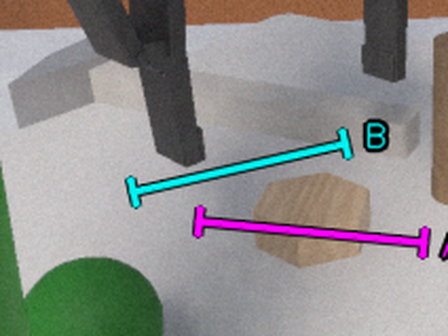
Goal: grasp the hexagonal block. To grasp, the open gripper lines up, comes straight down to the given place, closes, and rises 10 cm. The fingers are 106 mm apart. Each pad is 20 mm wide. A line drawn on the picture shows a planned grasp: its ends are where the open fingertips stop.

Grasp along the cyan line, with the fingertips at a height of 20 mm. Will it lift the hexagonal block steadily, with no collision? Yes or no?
No
